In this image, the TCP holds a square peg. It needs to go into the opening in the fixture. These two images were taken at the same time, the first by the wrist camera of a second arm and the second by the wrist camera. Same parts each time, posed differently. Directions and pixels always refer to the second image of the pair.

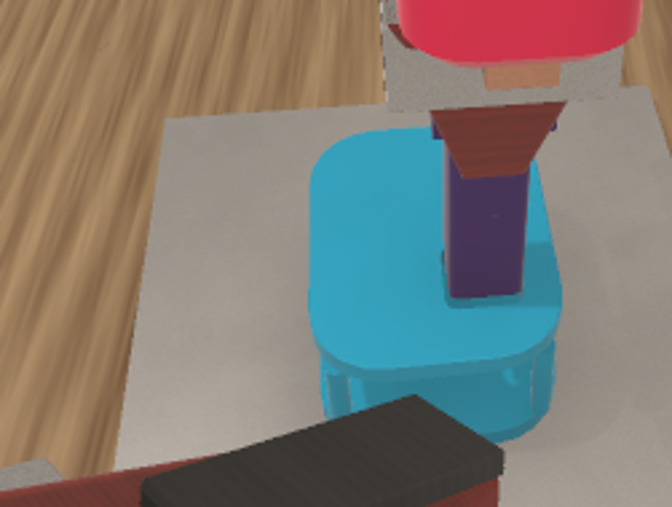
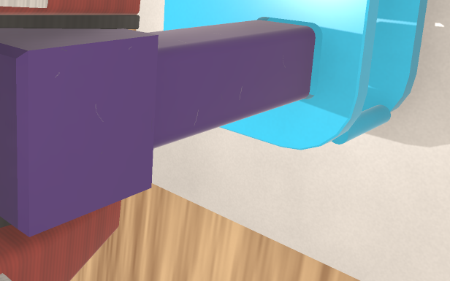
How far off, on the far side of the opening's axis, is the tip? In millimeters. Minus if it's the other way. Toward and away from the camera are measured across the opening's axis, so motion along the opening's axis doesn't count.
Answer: 0
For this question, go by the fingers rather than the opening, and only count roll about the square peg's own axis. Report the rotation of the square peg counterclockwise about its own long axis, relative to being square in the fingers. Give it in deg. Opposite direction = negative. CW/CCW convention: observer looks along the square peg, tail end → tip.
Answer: 0
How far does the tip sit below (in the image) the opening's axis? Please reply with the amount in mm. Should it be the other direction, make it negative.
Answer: 0
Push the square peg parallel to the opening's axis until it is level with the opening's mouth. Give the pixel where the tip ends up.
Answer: (284, 57)
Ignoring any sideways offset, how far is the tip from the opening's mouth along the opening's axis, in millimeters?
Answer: 3 mm

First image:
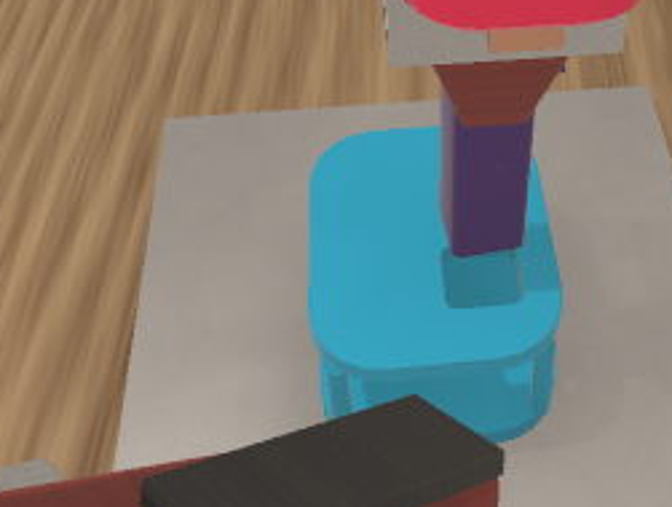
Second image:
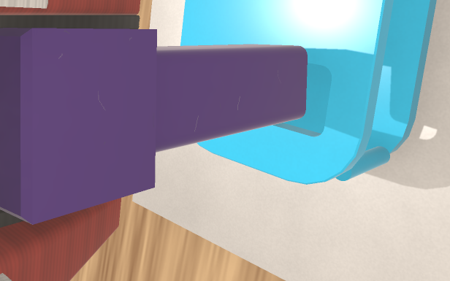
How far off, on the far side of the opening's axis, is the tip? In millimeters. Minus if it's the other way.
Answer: -2
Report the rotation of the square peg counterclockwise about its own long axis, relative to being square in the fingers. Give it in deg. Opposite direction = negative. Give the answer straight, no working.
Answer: 7
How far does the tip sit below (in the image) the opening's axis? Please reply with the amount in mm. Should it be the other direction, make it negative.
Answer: -4
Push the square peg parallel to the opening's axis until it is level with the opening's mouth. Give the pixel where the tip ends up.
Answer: (298, 77)
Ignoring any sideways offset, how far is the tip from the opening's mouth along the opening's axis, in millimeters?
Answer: 12 mm

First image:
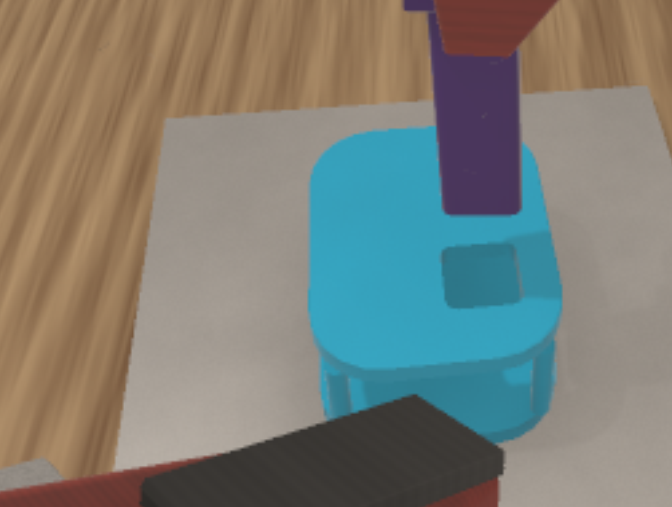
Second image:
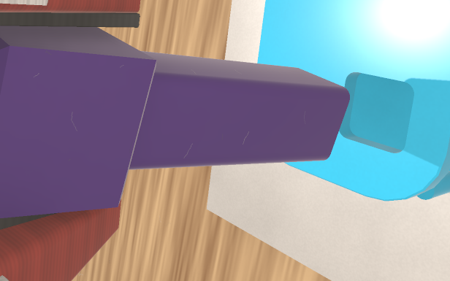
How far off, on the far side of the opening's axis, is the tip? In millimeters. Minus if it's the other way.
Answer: -1
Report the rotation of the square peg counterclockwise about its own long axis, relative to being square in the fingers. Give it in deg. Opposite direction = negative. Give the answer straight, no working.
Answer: -8
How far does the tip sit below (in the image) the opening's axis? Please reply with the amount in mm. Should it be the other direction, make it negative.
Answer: -1
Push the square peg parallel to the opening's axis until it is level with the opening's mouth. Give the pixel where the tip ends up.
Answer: (375, 105)
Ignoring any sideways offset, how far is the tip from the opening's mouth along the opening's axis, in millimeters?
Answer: 28 mm

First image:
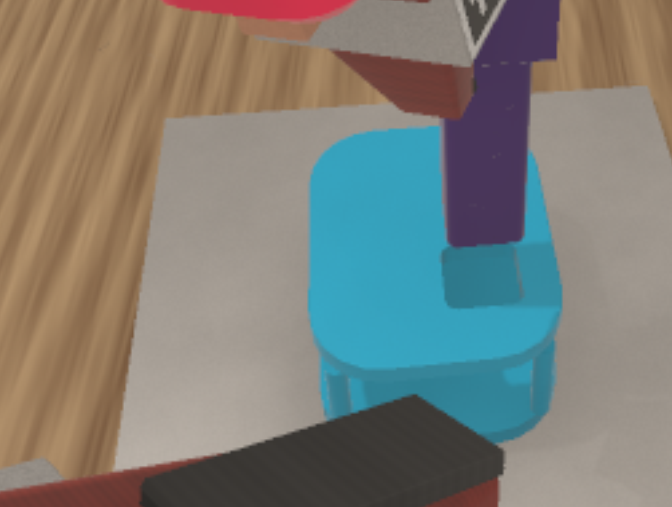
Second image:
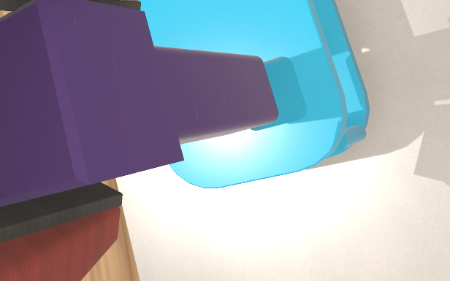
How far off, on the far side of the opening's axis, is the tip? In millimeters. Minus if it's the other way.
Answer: 0
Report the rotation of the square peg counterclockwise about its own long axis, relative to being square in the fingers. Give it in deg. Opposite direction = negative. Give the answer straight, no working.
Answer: 28
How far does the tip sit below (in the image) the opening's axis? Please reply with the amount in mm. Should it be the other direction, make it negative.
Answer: 0
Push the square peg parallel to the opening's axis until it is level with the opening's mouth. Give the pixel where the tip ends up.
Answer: (268, 94)
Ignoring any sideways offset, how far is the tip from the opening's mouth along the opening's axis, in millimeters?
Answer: 21 mm
